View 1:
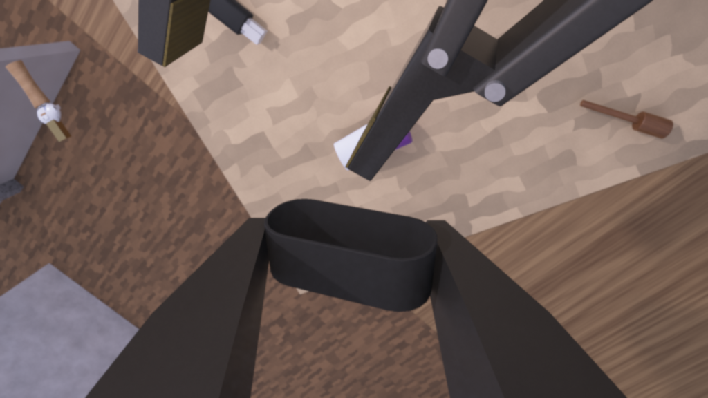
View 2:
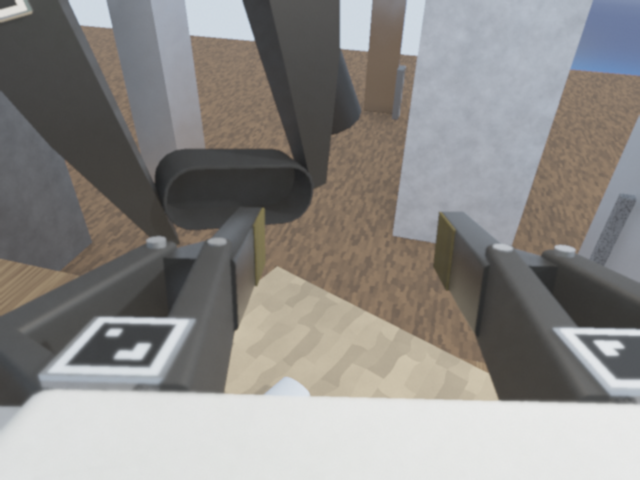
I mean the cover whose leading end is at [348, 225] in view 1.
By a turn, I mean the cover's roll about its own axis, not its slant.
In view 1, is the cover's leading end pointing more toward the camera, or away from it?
Toward
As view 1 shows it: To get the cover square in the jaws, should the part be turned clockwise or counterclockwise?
Counterclockwise
